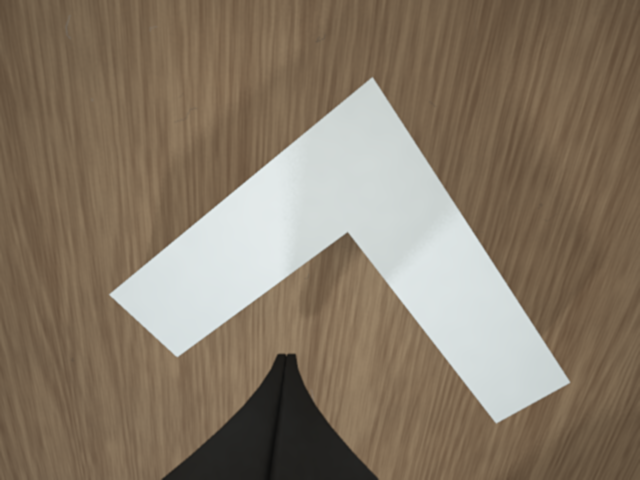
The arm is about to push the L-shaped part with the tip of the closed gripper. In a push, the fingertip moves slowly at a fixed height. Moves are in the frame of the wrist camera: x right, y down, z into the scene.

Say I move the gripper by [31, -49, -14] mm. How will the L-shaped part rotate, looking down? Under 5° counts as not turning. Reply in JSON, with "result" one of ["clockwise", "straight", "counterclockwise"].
{"result": "straight"}
